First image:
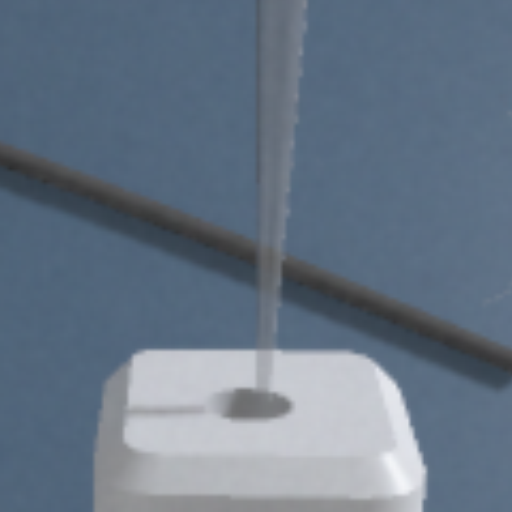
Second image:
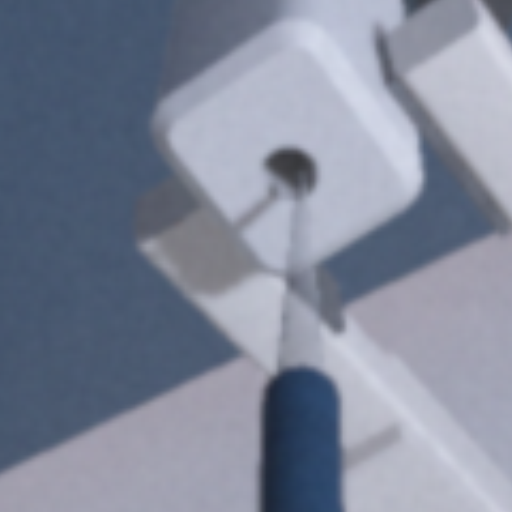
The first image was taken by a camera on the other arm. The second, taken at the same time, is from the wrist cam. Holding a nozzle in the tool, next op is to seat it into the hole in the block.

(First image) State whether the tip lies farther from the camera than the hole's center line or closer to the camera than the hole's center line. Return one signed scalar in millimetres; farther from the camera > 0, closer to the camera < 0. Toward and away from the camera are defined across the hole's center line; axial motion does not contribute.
-0.8
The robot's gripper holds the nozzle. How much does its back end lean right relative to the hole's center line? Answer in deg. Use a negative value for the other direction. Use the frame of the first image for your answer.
0
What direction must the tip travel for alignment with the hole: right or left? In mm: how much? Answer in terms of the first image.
Left, 1.2 mm
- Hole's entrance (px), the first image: (248, 404)
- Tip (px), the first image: (262, 406)
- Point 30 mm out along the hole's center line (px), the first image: (261, 12)
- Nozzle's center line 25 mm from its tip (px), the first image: (277, 83)
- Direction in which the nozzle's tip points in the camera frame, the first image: [-0.02, 0.91, 0.42]
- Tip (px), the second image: (300, 175)
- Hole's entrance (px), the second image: (289, 174)
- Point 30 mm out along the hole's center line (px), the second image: (285, 296)
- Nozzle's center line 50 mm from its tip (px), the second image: (301, 400)
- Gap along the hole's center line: 0.2 mm
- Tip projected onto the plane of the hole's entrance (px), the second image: (300, 174)
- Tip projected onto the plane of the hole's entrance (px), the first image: (262, 408)
